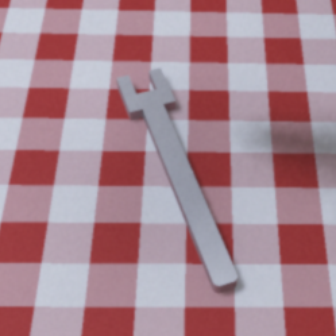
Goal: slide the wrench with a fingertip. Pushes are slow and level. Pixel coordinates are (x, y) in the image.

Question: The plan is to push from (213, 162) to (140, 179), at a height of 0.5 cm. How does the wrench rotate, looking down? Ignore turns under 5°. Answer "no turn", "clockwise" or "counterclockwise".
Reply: clockwise
